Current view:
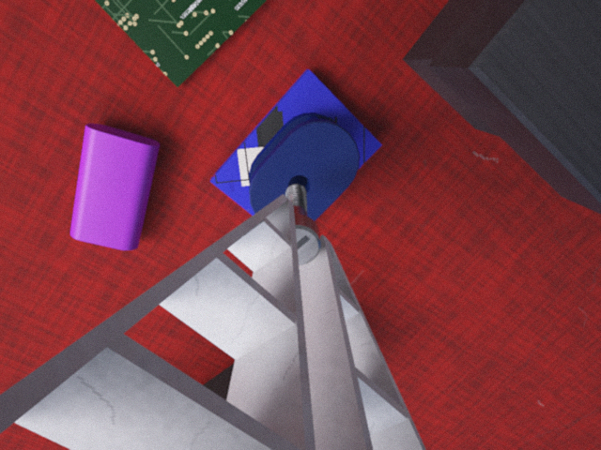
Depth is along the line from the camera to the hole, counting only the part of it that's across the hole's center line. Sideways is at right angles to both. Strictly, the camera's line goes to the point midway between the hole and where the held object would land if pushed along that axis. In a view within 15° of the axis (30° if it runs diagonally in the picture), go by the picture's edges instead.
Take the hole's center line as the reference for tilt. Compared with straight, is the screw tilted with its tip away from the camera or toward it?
It's tilted with its tip toward the camera.
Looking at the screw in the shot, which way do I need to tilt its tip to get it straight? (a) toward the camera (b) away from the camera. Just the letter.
b
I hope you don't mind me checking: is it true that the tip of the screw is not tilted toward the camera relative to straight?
No
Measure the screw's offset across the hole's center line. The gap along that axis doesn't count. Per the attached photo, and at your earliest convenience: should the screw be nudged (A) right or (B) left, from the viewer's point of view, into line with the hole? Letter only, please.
A
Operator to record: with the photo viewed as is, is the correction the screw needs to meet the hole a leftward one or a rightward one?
Rightward
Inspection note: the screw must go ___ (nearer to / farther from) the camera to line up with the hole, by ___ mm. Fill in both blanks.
Farther from, 1.5 mm
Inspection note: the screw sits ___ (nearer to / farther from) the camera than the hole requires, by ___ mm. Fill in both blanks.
Nearer to, 1.5 mm
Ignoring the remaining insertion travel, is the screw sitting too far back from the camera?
No.
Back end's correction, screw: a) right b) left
a
